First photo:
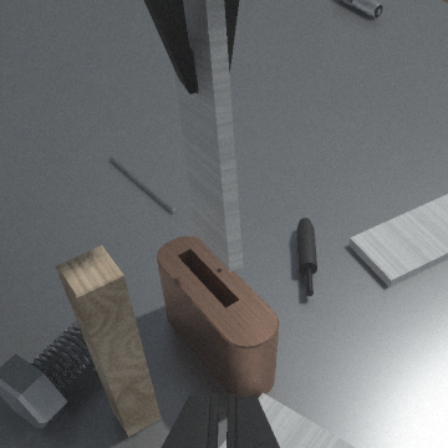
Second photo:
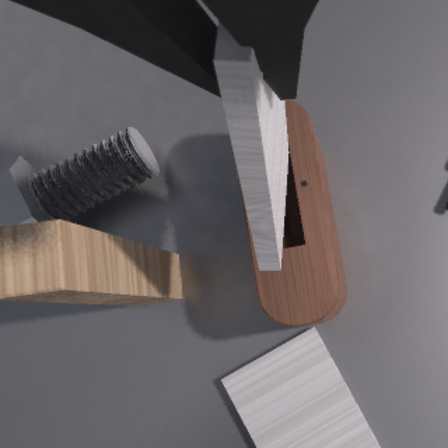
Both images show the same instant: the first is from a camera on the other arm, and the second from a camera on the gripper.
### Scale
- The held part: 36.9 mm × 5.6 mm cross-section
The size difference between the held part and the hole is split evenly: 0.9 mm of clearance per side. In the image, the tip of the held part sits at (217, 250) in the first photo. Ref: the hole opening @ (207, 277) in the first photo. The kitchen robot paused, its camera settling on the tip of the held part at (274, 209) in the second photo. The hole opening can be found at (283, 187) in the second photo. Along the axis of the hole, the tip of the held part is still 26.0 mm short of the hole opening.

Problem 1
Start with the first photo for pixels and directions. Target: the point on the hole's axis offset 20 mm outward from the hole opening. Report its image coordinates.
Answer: (204, 244)
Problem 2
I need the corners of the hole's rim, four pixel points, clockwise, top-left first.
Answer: (177, 255), (190, 248), (239, 299), (225, 308)
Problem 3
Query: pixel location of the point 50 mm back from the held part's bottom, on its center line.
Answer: (204, 120)
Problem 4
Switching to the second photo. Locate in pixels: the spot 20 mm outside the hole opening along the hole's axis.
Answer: (274, 175)
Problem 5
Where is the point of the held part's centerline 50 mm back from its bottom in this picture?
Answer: (261, 110)
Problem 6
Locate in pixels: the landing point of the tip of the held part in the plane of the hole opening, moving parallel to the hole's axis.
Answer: (287, 221)
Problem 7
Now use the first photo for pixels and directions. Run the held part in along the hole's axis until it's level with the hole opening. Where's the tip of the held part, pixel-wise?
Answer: (220, 292)
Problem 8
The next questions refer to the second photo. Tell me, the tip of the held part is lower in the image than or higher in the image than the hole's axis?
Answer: Lower
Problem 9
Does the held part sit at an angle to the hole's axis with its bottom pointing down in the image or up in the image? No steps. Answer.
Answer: Down
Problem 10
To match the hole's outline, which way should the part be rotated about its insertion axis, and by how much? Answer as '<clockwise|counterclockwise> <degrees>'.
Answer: counterclockwise 11
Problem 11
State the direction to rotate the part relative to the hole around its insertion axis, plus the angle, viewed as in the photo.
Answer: counterclockwise, 11°
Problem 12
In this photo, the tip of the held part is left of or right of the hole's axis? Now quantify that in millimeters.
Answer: Right, 1 mm
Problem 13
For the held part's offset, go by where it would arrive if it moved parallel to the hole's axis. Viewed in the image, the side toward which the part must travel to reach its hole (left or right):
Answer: Left
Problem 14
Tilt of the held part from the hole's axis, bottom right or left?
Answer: Left
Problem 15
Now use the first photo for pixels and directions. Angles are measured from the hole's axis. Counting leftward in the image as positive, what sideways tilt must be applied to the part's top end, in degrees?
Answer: -2°
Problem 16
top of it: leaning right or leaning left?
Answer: left
